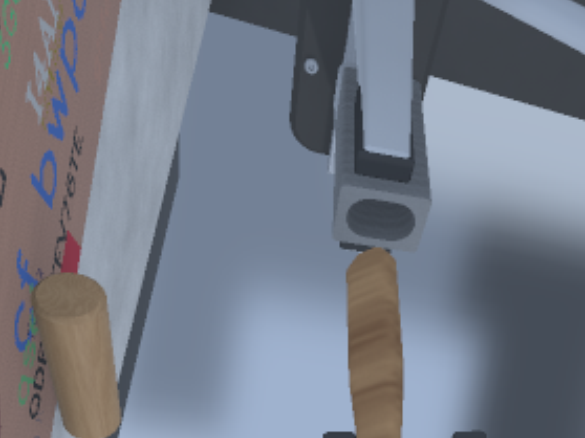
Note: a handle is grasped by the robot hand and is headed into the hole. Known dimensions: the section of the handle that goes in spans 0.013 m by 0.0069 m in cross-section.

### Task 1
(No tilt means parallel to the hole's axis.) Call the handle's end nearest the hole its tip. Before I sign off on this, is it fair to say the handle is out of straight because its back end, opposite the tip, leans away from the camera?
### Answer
Yes
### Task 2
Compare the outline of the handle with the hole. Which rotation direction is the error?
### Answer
Counterclockwise
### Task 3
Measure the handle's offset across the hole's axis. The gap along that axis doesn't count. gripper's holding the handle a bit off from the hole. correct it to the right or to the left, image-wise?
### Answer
to the right
